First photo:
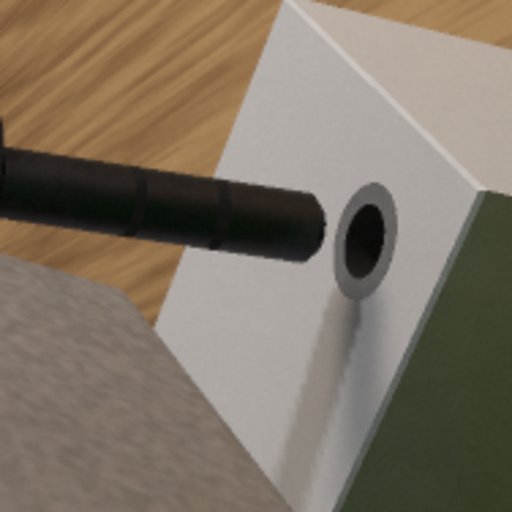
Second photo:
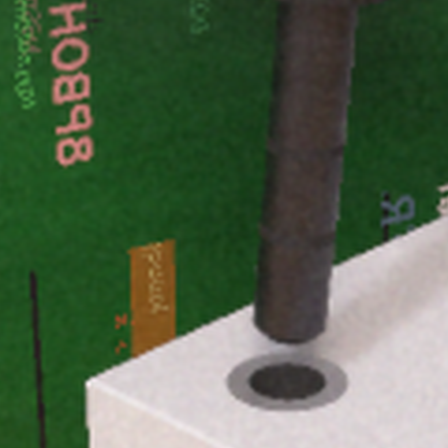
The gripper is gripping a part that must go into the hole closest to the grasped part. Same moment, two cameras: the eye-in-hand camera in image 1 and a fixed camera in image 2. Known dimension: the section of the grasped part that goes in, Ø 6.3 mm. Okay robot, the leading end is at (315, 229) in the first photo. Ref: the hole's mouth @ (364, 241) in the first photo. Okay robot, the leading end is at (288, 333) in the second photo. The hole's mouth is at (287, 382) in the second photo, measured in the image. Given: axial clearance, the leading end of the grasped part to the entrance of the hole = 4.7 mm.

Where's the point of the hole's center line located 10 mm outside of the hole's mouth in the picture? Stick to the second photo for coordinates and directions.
(288, 276)

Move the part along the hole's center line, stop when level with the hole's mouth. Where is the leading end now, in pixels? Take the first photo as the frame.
(364, 240)

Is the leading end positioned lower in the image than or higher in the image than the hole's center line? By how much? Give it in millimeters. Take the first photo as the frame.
higher, 0.1 mm

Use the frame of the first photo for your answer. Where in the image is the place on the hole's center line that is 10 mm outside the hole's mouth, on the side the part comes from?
(259, 217)

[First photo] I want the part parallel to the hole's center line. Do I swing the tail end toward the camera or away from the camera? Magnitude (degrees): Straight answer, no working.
toward, 3°

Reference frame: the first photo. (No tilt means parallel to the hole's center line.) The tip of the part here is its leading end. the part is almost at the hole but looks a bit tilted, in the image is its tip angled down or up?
its tip is angled up.

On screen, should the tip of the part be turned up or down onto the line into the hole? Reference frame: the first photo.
down

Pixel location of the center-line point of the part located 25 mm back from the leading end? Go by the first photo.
(40, 188)

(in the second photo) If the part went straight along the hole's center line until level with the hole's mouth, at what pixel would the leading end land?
(288, 382)

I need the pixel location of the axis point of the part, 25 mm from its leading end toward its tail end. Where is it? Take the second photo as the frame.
(313, 44)
